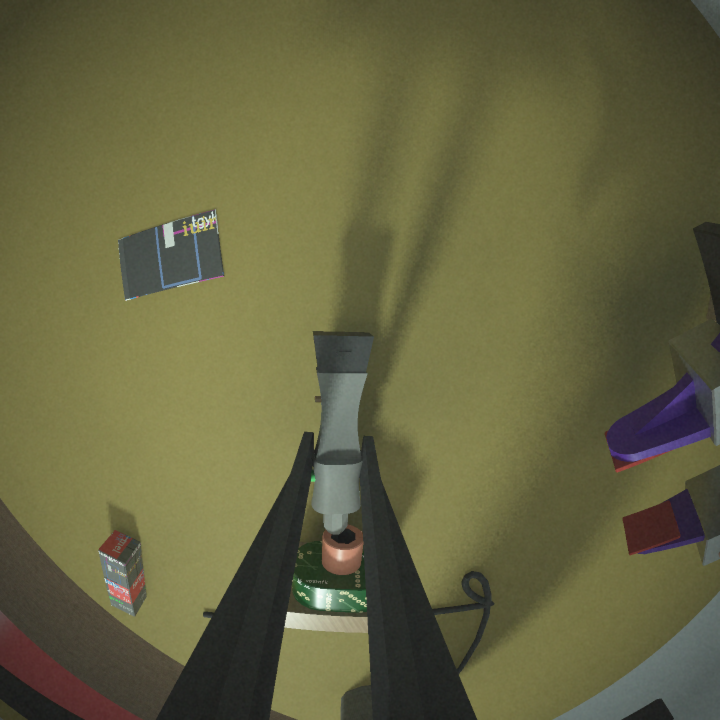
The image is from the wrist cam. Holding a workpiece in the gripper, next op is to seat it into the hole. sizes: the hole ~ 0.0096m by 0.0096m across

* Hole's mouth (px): (343,535)
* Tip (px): (335,529)
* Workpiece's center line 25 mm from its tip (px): (336,478)
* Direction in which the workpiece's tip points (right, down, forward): [-0.05, 0.97, 0.23]
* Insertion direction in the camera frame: [-0.07, 0.98, 0.20]
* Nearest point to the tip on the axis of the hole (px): (343,533)
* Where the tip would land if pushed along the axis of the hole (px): (335,531)

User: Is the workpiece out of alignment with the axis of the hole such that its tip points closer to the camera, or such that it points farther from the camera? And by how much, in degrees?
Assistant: 2 deg farther

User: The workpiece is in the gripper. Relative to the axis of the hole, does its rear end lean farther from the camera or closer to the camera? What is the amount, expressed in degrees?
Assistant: 2 deg closer

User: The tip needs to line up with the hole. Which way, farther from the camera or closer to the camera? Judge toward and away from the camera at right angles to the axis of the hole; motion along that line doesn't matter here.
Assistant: Closer

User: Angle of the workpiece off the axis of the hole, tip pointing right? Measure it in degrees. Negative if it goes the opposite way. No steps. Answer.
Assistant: 1
